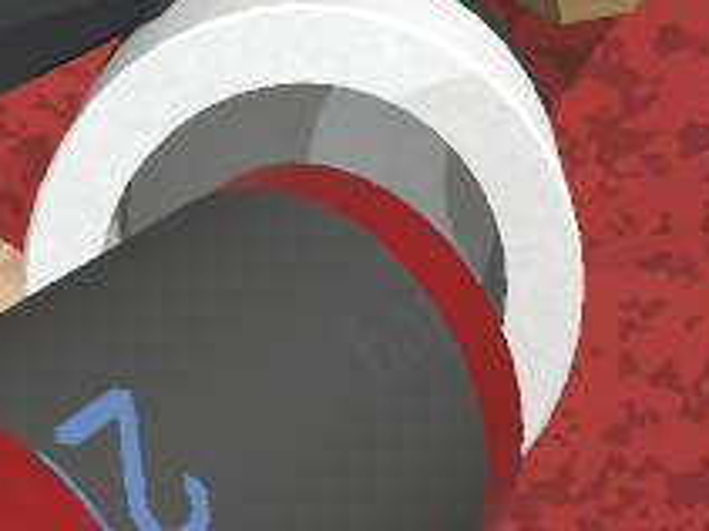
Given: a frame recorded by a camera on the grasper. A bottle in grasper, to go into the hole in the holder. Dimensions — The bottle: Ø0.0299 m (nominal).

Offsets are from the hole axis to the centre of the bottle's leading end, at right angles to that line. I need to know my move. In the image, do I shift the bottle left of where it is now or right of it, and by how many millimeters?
Left of it, 4 mm
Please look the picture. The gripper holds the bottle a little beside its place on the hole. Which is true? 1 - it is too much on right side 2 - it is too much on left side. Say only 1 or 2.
1
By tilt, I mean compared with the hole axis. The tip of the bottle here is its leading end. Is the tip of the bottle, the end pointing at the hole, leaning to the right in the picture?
Yes
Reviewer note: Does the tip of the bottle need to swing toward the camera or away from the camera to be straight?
The tip needs to swing 6° away from the camera.
